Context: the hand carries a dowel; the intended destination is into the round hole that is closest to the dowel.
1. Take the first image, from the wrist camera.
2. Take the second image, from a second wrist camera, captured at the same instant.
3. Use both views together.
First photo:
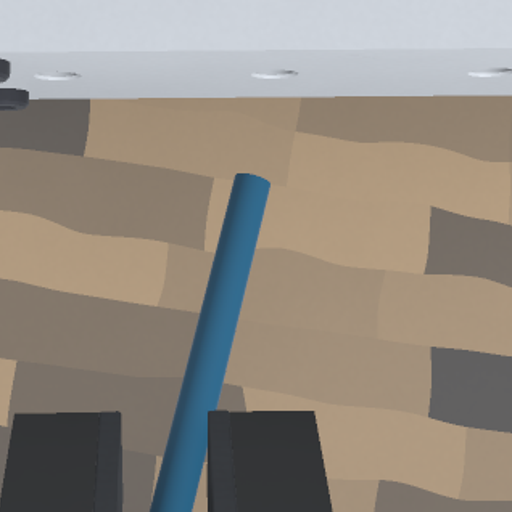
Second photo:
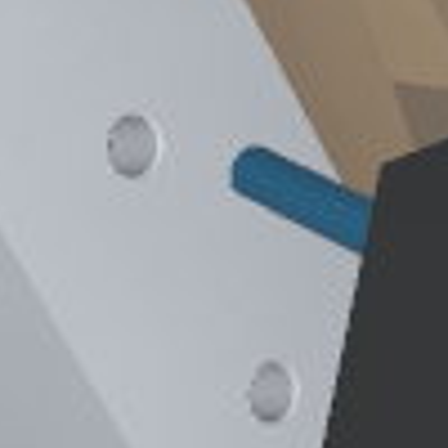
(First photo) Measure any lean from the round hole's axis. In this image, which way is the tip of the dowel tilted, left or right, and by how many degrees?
Right, 15 degrees

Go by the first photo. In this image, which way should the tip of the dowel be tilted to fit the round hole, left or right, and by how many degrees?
Left, 15 degrees

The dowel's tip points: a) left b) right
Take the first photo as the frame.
b

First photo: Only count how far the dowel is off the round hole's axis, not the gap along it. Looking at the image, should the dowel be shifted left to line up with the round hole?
No

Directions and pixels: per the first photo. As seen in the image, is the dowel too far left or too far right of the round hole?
Too far left

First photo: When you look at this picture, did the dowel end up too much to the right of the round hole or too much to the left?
left

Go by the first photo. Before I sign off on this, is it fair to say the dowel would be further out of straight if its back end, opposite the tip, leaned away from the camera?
No

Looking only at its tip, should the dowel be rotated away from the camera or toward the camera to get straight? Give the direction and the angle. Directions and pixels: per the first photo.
Toward the camera, 13°

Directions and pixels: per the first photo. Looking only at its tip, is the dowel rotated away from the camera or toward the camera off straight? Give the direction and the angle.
Away from the camera, 13°
